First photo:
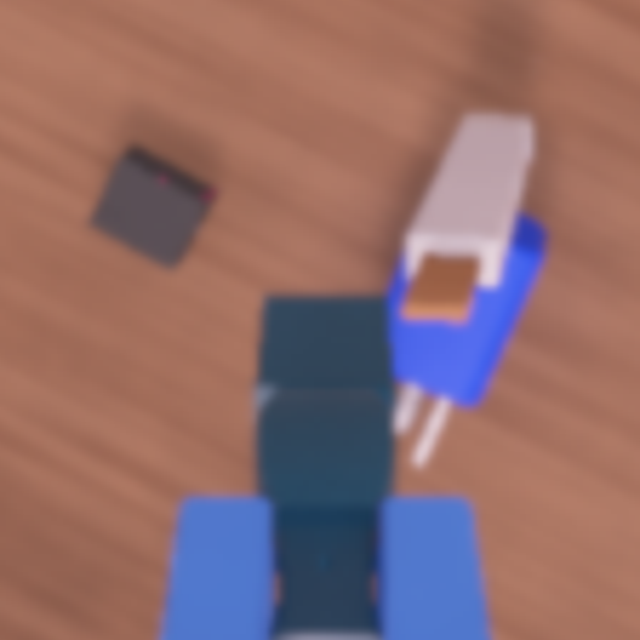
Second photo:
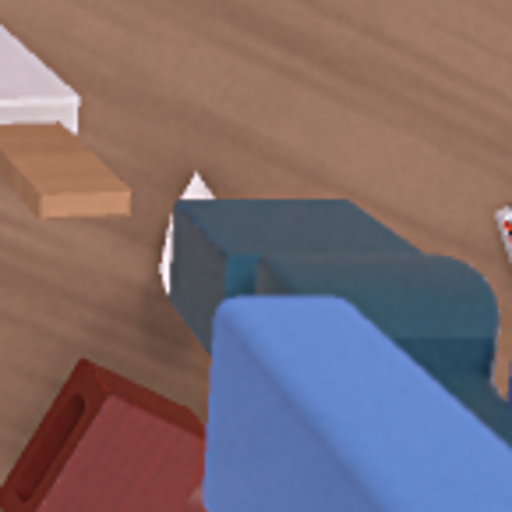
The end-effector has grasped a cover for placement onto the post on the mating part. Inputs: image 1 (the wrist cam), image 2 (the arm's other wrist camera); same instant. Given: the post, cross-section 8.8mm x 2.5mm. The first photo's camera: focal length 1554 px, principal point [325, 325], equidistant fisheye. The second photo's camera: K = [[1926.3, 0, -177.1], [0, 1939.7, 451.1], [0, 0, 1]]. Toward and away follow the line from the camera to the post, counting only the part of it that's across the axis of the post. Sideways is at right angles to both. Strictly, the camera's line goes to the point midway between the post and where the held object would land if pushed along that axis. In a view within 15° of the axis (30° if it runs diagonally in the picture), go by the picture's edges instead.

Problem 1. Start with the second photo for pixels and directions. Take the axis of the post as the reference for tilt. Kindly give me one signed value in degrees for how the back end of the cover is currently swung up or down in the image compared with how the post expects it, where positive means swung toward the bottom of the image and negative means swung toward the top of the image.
-8.0°
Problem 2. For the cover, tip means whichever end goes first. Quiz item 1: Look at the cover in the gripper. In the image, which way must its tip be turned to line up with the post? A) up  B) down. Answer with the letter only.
A
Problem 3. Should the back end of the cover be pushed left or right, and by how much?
Right, 10.1°
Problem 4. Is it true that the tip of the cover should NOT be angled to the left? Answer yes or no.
no
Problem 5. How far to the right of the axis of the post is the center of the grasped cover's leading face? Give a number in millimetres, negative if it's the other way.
12.4
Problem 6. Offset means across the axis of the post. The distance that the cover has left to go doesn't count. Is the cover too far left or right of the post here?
right
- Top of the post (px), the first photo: [433, 312]
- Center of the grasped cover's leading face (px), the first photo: [325, 327]
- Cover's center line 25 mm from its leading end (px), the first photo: [325, 428]
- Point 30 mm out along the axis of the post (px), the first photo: [403, 394]
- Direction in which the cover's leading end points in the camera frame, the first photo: [0.00, -0.45, 0.89]
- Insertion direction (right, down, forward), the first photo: [0.18, -0.32, 0.93]
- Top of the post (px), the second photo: [88, 208]
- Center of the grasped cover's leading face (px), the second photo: [258, 251]
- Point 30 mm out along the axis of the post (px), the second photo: [201, 329]
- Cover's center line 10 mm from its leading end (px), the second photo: [284, 276]
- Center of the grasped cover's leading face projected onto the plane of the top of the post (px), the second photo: [213, 211]
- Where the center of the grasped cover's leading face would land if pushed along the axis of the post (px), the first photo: [340, 300]
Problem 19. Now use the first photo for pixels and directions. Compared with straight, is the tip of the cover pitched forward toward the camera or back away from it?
The tip is pitched forward toward the camera.
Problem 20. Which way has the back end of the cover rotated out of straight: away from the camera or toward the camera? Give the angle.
Away from the camera, 3.5°
